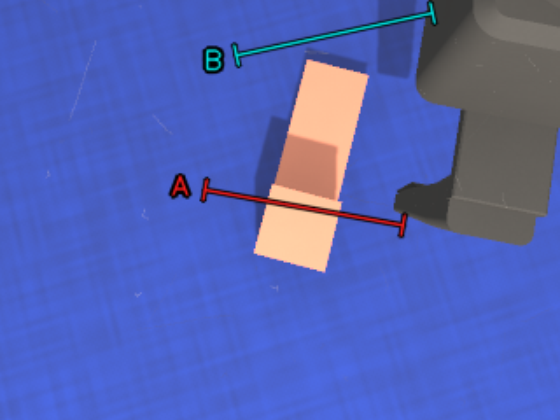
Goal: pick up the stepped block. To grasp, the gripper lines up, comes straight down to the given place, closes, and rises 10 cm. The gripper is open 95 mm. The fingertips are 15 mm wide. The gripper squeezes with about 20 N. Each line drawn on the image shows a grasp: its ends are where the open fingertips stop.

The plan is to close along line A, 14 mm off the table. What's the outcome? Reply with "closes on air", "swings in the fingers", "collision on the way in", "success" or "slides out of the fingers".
success
